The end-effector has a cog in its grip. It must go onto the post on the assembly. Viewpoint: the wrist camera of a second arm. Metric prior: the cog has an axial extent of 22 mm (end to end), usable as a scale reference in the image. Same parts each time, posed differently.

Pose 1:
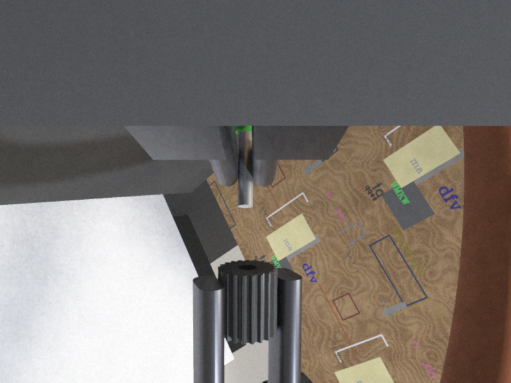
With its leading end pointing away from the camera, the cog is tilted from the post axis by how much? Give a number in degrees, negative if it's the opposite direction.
-20
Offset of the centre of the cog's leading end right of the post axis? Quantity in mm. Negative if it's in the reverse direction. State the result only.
1.0
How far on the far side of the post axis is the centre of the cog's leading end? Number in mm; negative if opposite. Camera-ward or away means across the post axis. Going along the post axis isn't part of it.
-2.2
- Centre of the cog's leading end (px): (247, 267)
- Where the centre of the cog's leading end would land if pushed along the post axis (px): (248, 205)

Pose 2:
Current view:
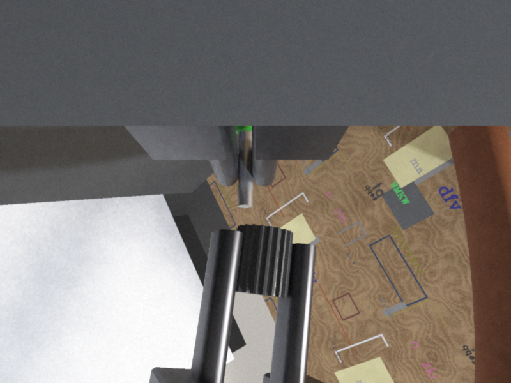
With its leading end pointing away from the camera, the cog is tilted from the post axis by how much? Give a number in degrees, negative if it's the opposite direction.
0
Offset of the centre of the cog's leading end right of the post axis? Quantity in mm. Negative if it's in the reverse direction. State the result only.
7.1
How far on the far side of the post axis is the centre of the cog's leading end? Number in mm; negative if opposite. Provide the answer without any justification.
0.8
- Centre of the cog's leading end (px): (264, 230)
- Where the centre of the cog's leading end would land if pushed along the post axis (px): (264, 206)

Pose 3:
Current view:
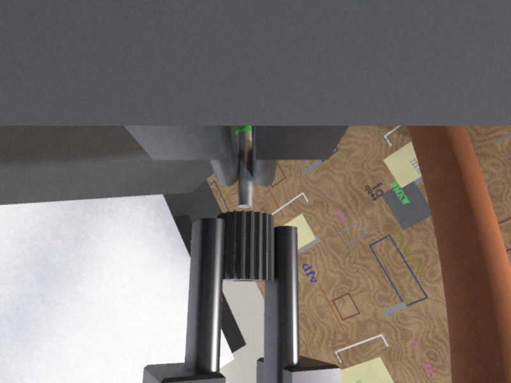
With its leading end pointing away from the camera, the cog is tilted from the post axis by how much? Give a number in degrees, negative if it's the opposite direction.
1
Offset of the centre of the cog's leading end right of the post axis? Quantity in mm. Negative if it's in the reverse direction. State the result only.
0.1
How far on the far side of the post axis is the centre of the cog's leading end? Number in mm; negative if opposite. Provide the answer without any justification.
-0.3
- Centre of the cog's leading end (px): (245, 216)
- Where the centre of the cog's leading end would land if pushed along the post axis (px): (245, 206)

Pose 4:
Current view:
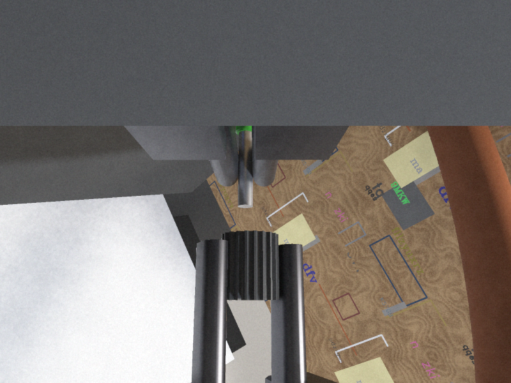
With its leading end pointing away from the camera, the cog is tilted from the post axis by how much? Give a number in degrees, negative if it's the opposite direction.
0
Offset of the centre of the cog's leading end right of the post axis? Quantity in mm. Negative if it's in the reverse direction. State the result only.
1.7
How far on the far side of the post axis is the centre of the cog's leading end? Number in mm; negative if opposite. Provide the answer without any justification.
0.9
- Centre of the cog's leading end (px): (249, 234)
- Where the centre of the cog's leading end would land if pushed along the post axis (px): (250, 206)
